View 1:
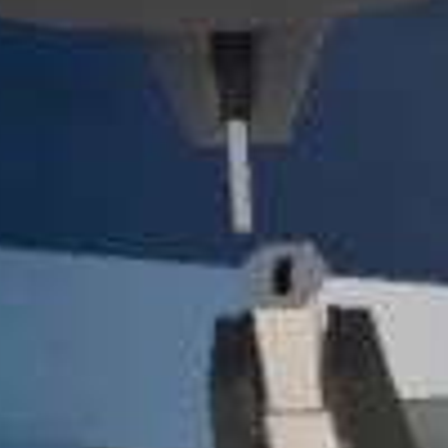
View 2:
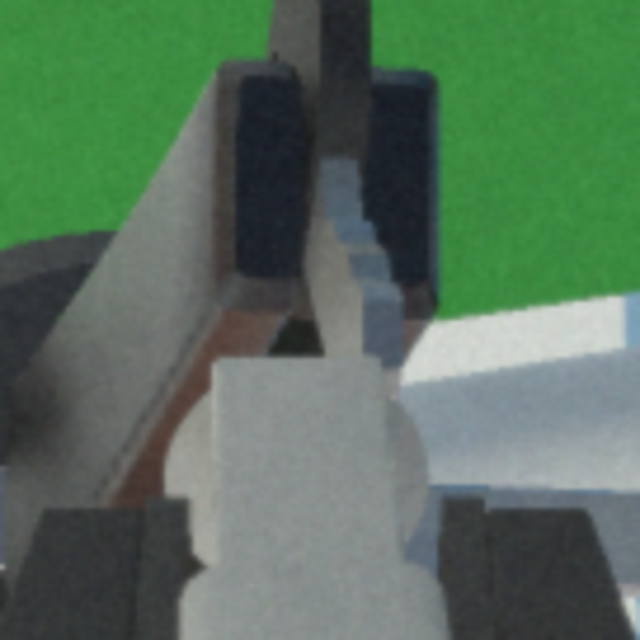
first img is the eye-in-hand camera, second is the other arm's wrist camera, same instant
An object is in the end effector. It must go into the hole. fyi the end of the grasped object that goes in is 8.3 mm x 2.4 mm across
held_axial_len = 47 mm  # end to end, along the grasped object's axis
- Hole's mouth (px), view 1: (282, 275)
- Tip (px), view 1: (242, 225)
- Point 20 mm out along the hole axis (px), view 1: (267, 178)
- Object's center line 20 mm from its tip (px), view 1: (235, 117)
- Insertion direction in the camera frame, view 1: [0.16, 0.75, 0.64]
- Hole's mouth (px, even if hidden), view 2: (297, 481)
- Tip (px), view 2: (379, 387)
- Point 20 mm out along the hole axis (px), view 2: (286, 319)
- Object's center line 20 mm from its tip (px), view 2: (336, 228)
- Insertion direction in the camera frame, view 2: [0.04, 0.50, -0.86]
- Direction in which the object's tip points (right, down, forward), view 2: [0.12, 0.54, -0.83]
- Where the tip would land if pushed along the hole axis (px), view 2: (390, 480)
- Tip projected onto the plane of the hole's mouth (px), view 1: (251, 277)
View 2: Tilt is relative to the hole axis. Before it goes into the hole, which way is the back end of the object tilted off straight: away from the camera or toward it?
The back end is tilted 3° toward the camera.
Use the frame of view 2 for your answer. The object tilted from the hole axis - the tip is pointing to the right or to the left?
Right
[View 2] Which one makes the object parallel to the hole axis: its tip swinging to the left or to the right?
Left
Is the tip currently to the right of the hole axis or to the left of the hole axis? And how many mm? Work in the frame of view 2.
5.0 mm right
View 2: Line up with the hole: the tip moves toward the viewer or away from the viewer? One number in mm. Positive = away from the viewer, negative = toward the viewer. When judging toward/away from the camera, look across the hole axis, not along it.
-0.5
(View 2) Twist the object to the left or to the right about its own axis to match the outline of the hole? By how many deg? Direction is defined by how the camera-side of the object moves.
8 degrees left
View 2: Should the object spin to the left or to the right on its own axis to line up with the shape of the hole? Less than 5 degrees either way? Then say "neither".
Left
